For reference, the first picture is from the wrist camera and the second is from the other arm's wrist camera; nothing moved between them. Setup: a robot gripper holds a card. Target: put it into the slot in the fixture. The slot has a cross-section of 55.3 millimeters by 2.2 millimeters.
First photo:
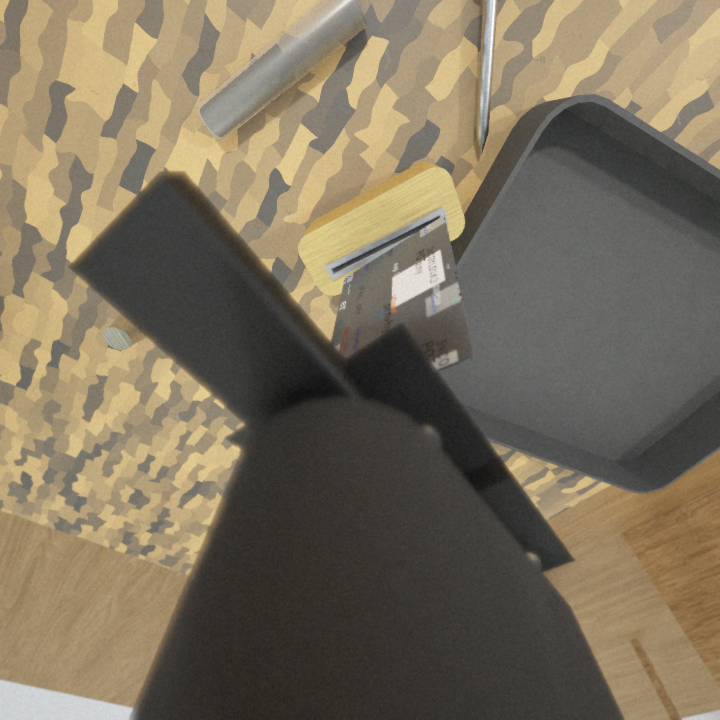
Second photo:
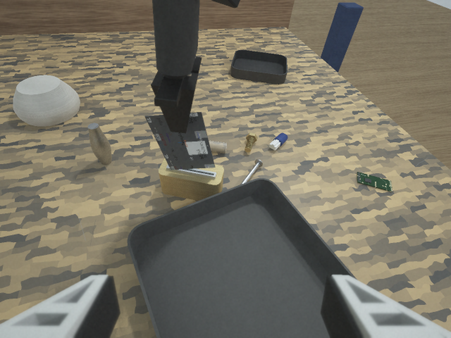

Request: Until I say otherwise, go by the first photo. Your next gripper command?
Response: Tilt the card's rear end 3.7° to the right and 12.0° toward the top of the picture, pivoting on its tip. Roll it 9.7° clockwise, as seen from its rear end. Move the card 2.8 mm to the left. Then slide it straight in.
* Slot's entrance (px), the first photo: (384, 245)
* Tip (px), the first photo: (391, 249)
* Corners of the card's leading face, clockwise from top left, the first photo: (346, 276), (441, 216), (442, 218), (348, 277)
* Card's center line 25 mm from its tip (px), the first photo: (389, 278)
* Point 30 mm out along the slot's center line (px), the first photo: (387, 265)
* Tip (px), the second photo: (192, 168)
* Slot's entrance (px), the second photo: (191, 170)
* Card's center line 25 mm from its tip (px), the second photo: (187, 155)
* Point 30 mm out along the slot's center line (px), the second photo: (190, 151)
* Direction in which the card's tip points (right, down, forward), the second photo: [0.12, 0.59, 0.80]
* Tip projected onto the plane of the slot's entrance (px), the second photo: (192, 171)
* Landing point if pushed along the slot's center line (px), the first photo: (390, 246)

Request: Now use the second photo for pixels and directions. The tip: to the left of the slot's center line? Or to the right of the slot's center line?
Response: Right

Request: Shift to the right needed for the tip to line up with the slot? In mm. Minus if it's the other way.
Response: -1.8
